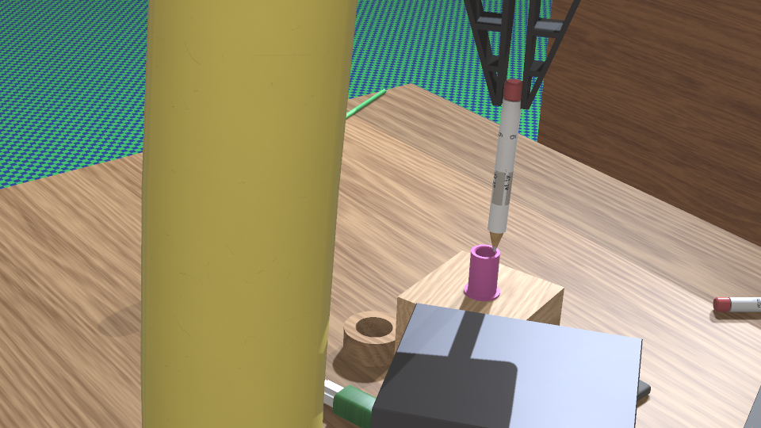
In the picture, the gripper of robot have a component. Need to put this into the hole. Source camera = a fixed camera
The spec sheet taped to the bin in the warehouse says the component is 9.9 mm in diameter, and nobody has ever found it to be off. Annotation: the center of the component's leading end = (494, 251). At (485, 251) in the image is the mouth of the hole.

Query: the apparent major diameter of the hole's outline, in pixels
20

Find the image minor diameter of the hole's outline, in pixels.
10

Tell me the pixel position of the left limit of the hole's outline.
(475, 250)

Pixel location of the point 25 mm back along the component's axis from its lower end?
(499, 208)

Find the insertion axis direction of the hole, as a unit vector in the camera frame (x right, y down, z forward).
[-0.04, 0.89, 0.46]

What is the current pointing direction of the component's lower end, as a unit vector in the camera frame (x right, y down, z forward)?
[-0.07, 0.91, 0.40]

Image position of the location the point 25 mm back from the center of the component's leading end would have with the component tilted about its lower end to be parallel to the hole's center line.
(498, 209)

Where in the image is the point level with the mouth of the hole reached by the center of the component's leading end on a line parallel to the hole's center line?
(494, 253)

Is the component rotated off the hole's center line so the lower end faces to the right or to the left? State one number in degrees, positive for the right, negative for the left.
-1

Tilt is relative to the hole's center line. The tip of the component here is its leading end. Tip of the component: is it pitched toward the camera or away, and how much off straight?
Toward, 4°

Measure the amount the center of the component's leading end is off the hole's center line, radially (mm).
4.7
